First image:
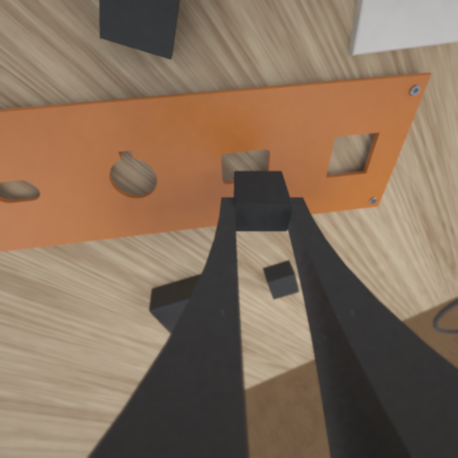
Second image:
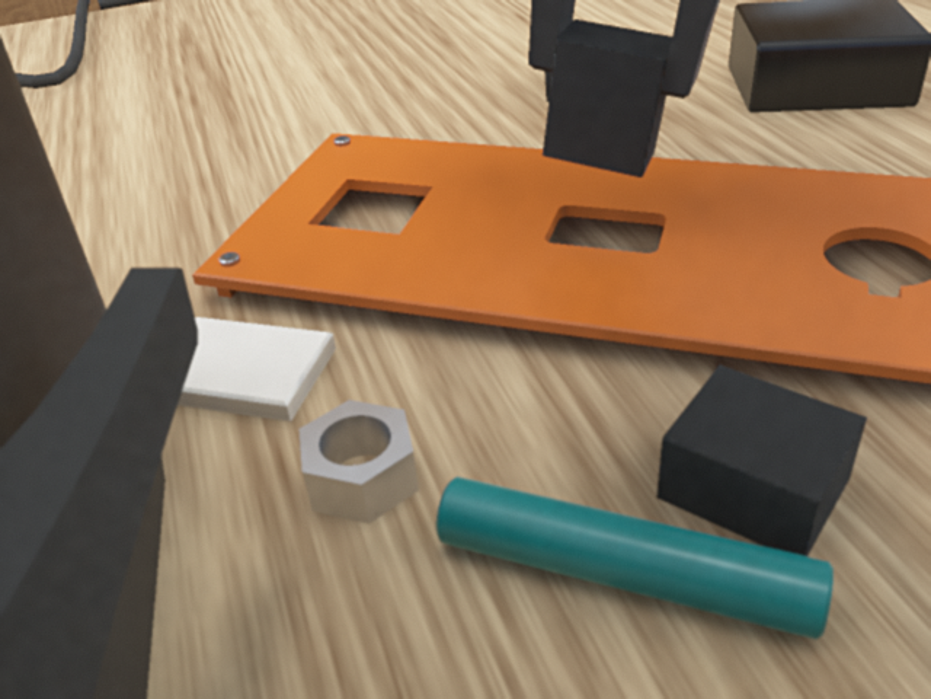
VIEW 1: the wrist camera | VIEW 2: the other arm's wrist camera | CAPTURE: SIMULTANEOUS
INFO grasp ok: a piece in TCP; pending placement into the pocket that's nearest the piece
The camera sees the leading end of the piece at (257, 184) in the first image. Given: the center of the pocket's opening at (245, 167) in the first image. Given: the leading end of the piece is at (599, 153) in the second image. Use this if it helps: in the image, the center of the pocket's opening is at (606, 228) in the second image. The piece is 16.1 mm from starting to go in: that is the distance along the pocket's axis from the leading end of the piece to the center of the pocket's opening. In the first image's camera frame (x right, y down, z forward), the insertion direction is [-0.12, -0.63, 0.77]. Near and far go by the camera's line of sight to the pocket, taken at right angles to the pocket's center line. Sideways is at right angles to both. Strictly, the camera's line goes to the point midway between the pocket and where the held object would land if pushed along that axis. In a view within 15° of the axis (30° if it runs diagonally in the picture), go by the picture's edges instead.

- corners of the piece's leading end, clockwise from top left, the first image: (233, 170), (282, 170), (278, 196), (233, 196)
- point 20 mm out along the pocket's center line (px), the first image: (254, 190)
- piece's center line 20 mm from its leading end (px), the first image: (262, 215)
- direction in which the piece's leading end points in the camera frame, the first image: [0.00, -0.66, 0.75]
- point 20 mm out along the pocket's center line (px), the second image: (609, 133)
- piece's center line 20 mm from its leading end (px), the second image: (617, 47)
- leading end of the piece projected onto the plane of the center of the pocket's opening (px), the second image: (597, 228)
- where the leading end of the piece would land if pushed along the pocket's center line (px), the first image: (249, 166)

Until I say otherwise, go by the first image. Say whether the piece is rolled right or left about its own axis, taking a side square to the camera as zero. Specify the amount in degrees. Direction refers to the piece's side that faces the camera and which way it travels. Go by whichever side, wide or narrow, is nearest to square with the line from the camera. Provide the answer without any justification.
right, 12°

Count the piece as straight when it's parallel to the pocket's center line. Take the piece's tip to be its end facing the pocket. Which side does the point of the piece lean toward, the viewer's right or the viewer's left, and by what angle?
The viewer's right, 7°

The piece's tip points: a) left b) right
b

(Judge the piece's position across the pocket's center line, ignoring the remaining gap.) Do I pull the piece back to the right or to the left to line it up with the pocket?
left

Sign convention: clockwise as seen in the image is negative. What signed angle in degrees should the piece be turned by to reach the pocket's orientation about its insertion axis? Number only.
3

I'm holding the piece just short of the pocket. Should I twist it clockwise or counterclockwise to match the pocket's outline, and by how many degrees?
Counterclockwise, 3 degrees.
